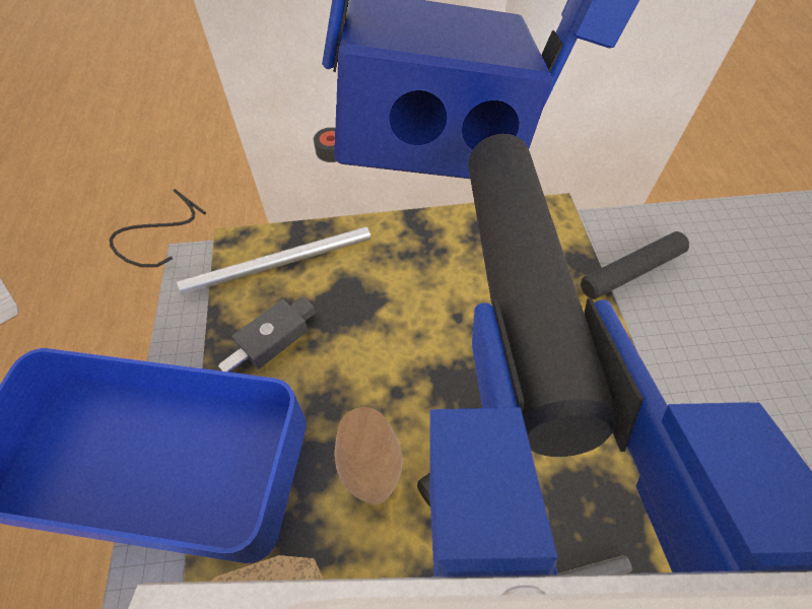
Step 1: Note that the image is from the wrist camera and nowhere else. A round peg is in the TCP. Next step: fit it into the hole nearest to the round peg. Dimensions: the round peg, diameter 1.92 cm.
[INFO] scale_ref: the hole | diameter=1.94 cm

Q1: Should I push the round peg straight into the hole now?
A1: Yes. It's lined up and straight, so slide it straight in.
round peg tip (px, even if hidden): (498, 158)
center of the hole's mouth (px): (490, 128)
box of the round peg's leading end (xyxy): [474, 136, 522, 179]
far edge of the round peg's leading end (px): (503, 178)
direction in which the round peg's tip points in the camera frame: [-0.01, -0.73, 0.69]
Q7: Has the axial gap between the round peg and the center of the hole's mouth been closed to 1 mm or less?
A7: no
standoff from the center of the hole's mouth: 19.9 mm
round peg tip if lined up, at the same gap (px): (498, 159)
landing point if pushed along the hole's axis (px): (490, 127)
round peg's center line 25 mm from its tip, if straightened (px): (510, 206)
